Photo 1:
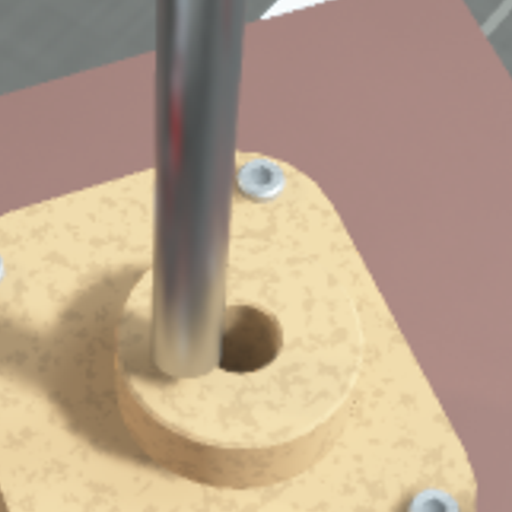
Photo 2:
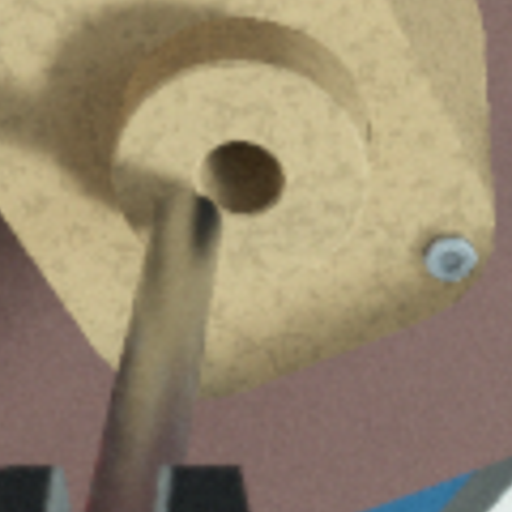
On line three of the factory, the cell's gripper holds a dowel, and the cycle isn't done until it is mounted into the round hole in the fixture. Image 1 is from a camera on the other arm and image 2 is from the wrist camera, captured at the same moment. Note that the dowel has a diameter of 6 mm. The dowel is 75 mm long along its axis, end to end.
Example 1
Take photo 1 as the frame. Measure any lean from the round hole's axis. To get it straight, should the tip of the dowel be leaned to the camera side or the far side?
Lean it 9° to the far side.
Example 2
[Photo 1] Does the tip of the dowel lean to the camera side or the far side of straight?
It leans to the camera side, by 9°.
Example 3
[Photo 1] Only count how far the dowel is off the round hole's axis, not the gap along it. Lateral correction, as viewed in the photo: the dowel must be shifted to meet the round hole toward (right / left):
Right
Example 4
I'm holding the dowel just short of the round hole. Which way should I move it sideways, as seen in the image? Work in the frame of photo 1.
Right.
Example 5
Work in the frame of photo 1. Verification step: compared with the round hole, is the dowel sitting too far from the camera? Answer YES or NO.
NO
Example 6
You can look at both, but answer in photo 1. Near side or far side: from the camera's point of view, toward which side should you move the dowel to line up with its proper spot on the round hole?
Far side
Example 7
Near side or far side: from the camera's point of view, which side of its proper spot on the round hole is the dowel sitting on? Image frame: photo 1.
Near side
